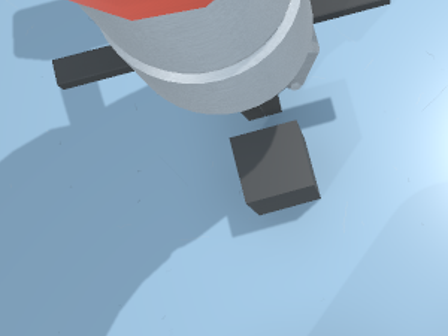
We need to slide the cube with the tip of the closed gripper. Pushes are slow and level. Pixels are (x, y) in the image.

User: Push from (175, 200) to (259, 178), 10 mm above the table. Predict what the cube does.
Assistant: It slides along with almost no turn.
